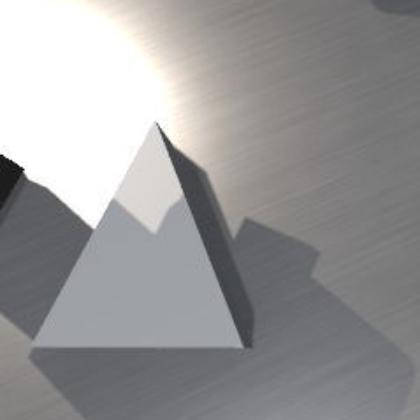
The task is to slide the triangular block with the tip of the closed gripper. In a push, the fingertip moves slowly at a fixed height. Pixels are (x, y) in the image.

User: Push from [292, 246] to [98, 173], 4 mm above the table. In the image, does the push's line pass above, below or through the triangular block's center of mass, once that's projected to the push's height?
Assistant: Above it

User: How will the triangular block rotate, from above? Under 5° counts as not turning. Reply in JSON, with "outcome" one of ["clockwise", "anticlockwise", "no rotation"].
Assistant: {"outcome": "anticlockwise"}
